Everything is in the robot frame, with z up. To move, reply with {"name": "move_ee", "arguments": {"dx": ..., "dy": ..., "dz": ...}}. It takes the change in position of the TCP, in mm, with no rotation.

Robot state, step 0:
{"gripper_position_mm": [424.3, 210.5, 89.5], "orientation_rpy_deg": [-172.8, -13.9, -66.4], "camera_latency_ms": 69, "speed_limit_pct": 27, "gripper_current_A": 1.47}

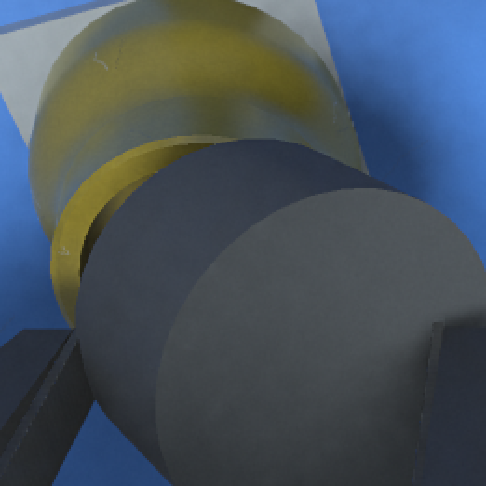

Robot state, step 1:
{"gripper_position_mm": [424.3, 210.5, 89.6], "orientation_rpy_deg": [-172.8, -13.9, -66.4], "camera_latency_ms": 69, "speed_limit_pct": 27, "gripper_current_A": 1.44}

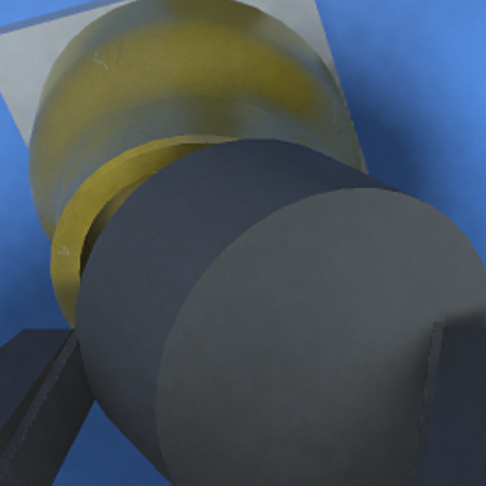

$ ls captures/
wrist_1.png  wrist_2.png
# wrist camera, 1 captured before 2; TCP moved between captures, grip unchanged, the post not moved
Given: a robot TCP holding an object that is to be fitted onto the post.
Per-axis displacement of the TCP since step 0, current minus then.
[0.0, 0.0, 0.1]

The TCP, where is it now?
[424.3, 210.5, 89.6]
